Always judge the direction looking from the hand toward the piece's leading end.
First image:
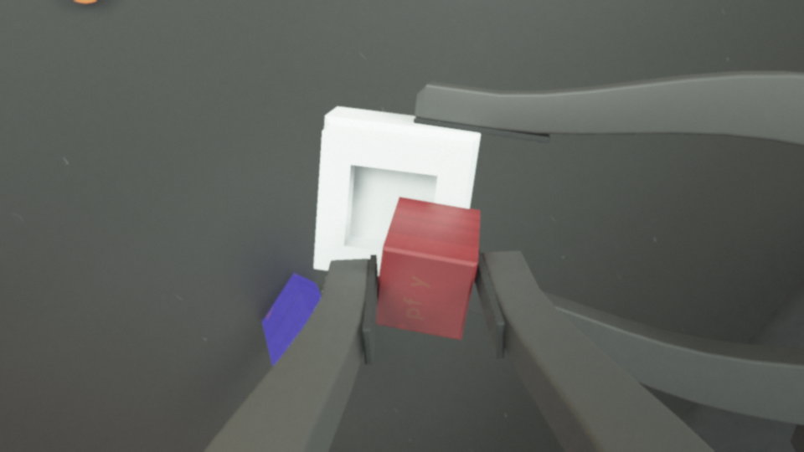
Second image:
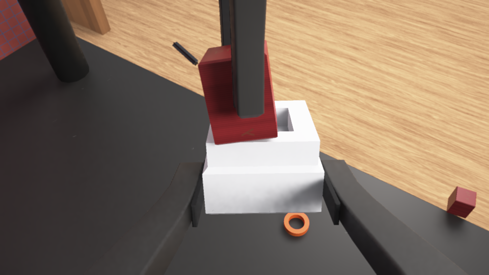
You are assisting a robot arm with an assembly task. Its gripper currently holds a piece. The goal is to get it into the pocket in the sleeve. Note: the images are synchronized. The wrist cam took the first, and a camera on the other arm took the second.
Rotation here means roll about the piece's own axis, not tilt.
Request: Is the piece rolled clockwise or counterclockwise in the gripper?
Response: clockwise
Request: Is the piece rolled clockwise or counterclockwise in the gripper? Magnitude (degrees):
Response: clockwise, 10 degrees
